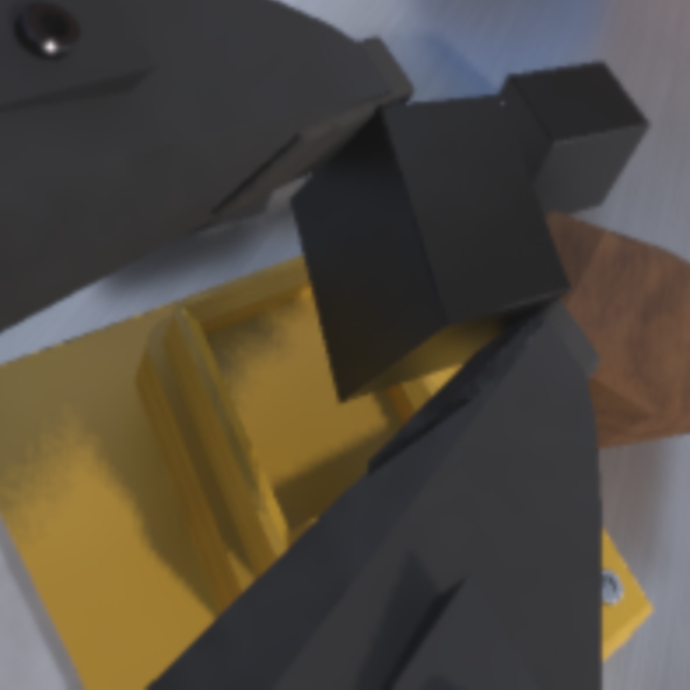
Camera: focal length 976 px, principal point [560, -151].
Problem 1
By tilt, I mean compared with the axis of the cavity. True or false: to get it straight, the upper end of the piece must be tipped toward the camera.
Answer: False

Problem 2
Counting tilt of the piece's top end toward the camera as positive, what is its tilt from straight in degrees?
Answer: 7.5°

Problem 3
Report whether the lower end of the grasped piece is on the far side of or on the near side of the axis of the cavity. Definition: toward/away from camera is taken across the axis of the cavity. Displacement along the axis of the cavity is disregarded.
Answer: Far side

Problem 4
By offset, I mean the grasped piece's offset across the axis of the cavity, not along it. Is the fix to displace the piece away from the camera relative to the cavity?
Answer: No

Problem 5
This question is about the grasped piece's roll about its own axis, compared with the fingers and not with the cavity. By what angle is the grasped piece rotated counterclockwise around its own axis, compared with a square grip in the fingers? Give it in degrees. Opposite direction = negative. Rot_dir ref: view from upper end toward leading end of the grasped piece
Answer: -20.0

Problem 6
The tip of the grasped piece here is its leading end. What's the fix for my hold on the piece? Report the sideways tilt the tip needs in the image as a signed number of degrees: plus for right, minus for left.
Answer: 14.2°

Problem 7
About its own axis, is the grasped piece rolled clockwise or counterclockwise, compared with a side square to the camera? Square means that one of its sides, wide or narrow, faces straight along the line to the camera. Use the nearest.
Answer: Clockwise

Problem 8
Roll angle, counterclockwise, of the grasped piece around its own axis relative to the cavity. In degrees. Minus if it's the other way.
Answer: -6.3

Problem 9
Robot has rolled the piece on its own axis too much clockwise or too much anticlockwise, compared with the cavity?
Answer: clockwise

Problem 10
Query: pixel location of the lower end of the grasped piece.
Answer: [374, 281]

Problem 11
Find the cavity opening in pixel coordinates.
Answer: [320, 376]

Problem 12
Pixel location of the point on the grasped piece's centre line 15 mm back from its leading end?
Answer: [429, 235]

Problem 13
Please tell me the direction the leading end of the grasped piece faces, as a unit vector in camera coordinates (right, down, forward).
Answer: [-0.56, 0.63, 0.54]

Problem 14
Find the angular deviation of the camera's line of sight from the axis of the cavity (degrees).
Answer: 33.4

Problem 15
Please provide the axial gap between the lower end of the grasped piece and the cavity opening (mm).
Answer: 12.7

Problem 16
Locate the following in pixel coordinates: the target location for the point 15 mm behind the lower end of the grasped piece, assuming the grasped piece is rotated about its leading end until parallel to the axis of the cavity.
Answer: [410, 208]

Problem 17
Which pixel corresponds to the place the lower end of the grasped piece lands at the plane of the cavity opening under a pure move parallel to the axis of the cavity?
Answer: [347, 338]

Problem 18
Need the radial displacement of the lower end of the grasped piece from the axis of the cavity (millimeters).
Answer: 6.7
